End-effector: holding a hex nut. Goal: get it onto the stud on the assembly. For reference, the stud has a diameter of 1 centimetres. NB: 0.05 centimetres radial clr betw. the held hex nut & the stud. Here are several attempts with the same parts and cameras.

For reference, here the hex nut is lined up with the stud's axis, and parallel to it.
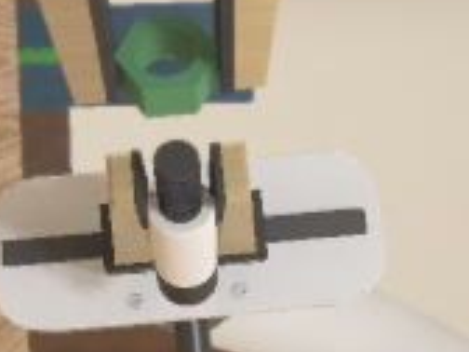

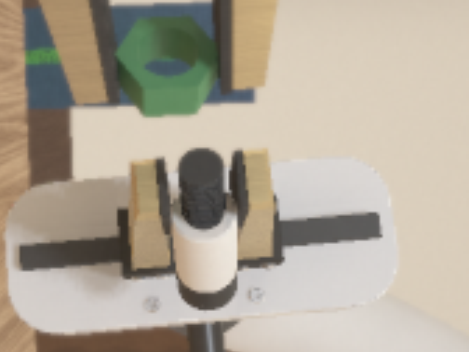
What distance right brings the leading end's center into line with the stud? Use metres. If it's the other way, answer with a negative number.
0.0053
